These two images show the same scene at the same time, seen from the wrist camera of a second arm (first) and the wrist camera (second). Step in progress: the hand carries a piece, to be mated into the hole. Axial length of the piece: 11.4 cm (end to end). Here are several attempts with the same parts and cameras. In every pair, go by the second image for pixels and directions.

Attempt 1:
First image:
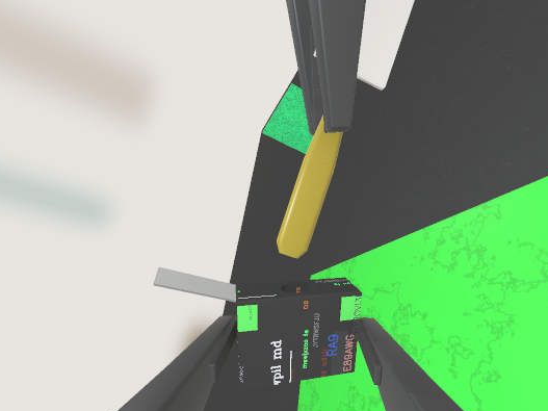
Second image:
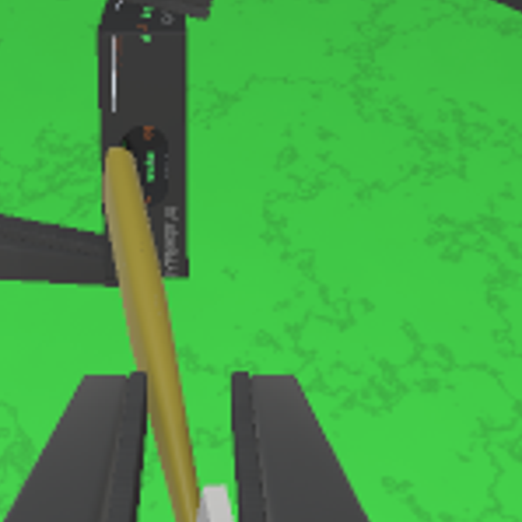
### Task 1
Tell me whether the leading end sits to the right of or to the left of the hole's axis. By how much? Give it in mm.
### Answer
5.5 mm left

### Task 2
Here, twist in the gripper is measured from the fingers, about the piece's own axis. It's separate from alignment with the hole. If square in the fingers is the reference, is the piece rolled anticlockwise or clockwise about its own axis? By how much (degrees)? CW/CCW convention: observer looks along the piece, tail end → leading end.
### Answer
7° clockwise

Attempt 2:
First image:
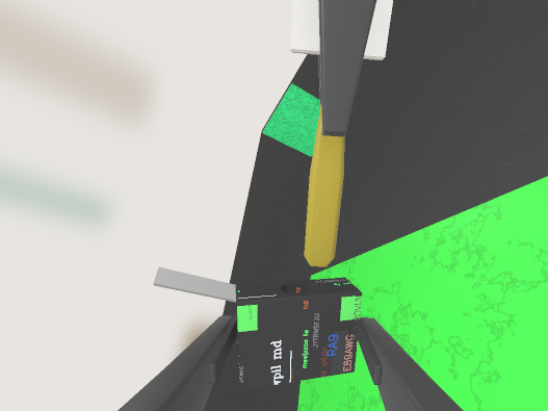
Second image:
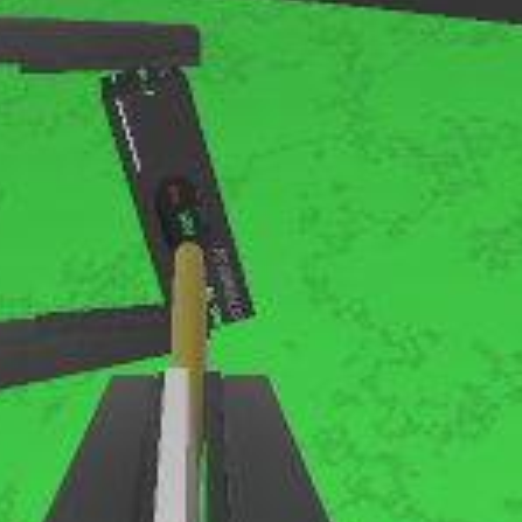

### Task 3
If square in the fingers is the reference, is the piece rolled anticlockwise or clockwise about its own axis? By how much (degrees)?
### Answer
4° anticlockwise
